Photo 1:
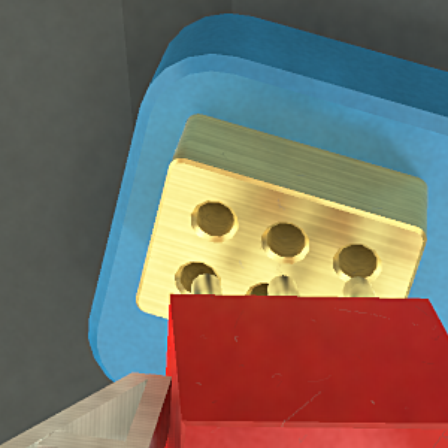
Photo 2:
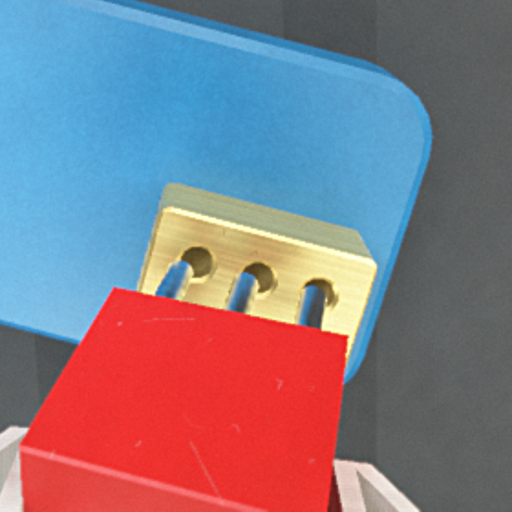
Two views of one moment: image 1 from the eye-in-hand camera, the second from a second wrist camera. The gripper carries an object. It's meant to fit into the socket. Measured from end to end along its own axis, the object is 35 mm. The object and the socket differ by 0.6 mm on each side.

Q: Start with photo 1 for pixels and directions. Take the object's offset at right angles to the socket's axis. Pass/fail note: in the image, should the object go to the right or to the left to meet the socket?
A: To the left

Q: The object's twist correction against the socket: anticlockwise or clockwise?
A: The twist correction is clockwise.

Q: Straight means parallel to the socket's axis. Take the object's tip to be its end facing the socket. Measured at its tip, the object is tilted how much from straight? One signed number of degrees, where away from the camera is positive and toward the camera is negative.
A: +12°

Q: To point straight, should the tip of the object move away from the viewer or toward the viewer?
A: toward

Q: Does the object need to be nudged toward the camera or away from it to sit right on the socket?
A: Toward it

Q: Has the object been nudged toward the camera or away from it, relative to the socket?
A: Away from it

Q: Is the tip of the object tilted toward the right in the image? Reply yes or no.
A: no

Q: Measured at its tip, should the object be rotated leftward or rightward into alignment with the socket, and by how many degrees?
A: Rightward, 12°
